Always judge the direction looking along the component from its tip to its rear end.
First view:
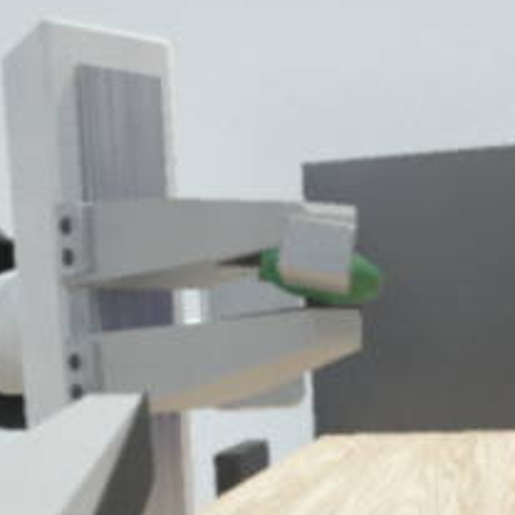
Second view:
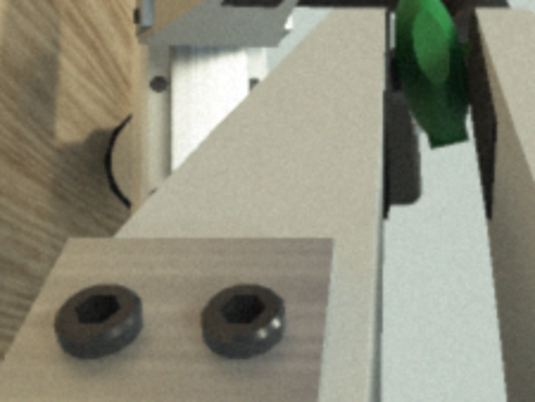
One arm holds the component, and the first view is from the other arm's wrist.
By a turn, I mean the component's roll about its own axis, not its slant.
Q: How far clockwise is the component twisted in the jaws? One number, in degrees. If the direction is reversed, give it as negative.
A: +13
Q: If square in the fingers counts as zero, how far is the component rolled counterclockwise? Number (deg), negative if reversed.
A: -13
